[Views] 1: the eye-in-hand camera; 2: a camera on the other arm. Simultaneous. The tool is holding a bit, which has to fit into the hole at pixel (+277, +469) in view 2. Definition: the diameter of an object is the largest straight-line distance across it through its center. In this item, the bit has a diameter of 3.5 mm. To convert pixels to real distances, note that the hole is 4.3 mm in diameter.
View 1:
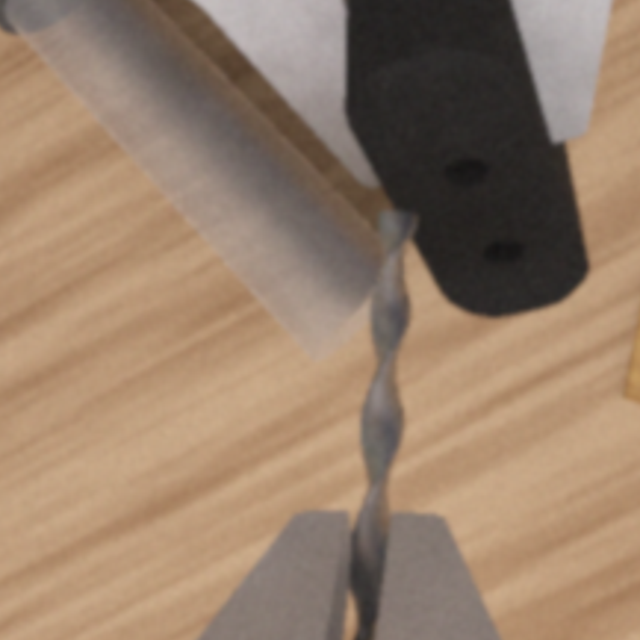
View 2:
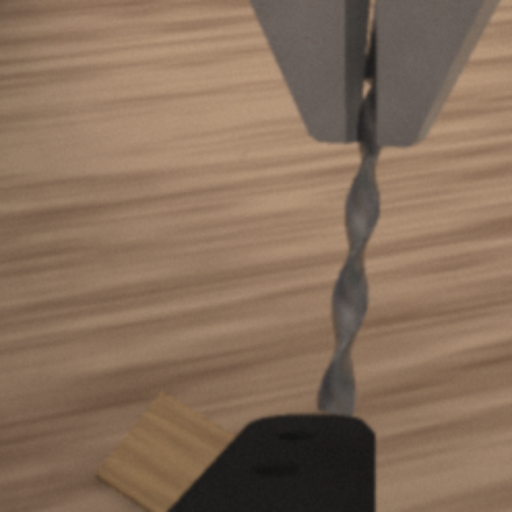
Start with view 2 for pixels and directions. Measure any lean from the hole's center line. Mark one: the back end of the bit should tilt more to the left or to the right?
left
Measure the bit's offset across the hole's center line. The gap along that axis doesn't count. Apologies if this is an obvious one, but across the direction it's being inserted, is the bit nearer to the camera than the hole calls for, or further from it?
nearer
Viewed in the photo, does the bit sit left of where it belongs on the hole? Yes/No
No
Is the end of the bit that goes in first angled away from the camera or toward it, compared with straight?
toward
